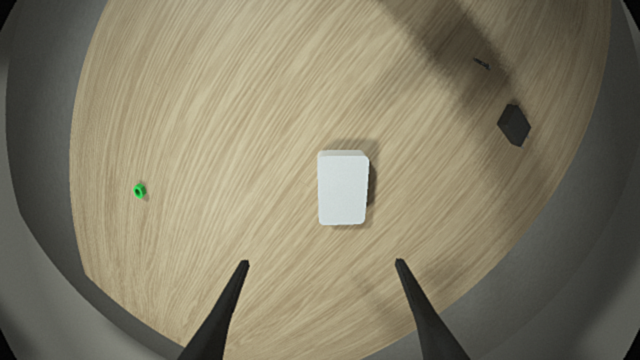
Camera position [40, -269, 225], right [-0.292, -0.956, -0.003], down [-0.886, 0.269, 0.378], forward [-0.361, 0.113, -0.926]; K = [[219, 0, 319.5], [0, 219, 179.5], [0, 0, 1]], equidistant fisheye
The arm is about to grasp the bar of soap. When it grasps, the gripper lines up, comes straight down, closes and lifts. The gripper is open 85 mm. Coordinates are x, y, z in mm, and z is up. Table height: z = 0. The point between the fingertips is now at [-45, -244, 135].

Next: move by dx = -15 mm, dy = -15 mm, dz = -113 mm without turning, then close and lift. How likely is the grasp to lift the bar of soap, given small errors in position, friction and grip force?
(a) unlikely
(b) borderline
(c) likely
b

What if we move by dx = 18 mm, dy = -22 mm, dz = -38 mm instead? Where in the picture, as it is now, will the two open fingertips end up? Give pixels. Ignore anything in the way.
[281, 197] and [406, 195]

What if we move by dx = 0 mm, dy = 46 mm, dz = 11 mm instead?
[187, 280] and [320, 293]
